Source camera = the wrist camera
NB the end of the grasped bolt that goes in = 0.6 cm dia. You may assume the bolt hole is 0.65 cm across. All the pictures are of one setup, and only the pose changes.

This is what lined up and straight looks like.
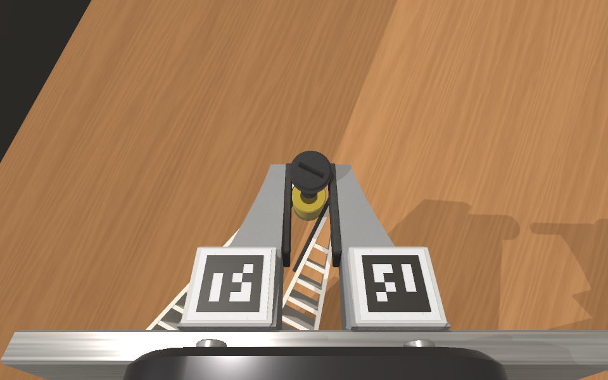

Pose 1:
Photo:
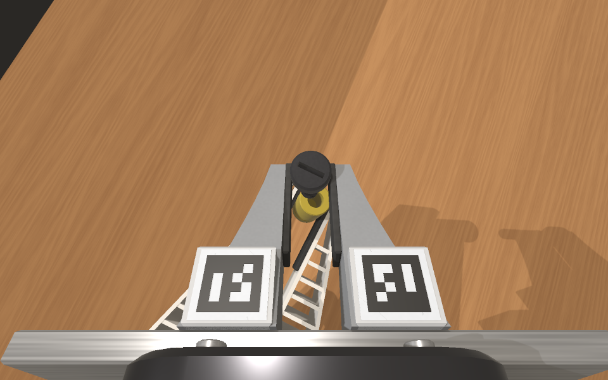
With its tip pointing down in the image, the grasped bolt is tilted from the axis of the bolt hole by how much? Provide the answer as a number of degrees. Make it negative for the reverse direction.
0

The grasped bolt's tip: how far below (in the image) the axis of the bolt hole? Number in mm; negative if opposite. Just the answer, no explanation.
0

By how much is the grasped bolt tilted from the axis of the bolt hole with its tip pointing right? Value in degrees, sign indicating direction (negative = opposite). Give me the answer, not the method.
+9
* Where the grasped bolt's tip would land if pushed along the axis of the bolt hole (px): (301, 199)
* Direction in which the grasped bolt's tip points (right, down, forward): [0.00, 0.22, 0.97]

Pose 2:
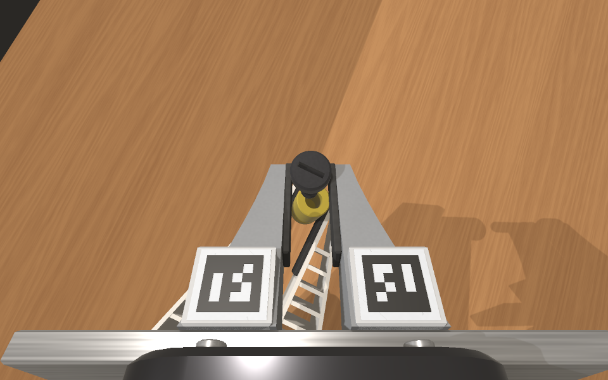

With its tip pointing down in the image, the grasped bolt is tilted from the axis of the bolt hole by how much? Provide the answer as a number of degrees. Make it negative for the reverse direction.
0

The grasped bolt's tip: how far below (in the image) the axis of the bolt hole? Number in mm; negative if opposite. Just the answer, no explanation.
-1

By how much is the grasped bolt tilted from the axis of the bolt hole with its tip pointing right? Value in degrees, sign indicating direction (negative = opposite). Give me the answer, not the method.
+8
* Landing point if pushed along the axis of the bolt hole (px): (305, 195)
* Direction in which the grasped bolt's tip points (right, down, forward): [0.00, 0.22, 0.97]

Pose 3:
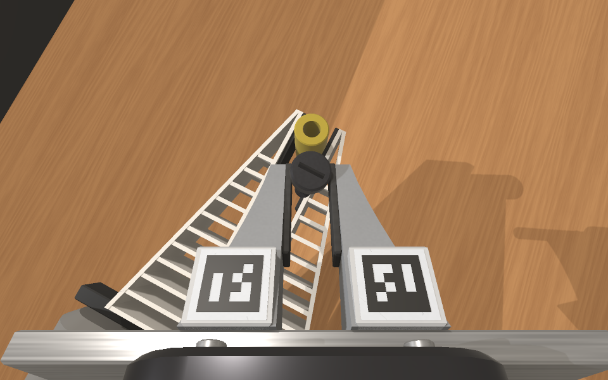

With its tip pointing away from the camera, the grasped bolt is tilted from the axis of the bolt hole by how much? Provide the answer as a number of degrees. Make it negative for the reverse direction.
+2

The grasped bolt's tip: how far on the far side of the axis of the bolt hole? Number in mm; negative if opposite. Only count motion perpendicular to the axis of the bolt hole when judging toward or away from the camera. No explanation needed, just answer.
-23

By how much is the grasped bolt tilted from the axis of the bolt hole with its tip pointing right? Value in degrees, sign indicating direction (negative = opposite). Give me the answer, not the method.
-5
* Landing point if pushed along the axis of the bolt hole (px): (303, 190)
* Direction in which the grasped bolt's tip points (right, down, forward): [-0.09, 0.21, 0.97]

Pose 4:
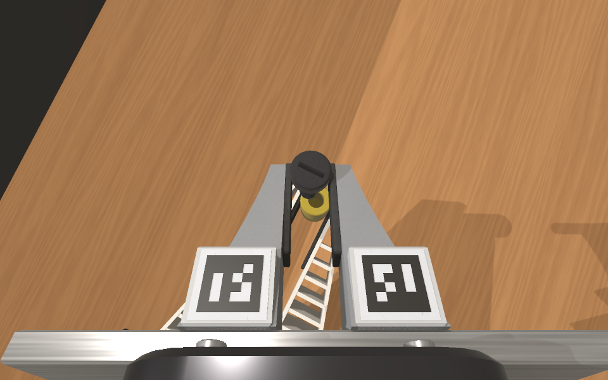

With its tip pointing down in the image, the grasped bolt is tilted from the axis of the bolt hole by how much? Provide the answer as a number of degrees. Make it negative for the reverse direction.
+2

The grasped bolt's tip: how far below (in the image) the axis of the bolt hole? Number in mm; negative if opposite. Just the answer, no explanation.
0

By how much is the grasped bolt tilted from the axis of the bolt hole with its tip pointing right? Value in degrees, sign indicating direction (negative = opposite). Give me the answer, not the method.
-1
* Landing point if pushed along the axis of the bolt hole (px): (307, 200)
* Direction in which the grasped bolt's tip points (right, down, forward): [-0.02, 0.23, 0.97]

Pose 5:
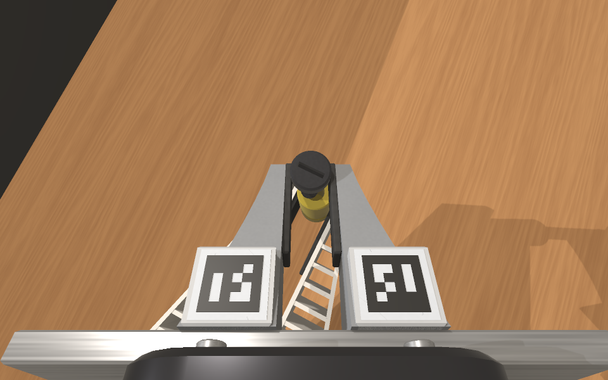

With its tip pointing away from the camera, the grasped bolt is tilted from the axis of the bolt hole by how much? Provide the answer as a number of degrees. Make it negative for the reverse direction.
+4

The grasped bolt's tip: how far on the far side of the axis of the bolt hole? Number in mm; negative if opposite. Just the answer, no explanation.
0

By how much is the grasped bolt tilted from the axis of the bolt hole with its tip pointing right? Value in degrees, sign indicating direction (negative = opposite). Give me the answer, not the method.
-3
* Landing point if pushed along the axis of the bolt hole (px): (309, 191)
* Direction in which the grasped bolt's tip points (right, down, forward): [0.00, 0.22, 0.97]
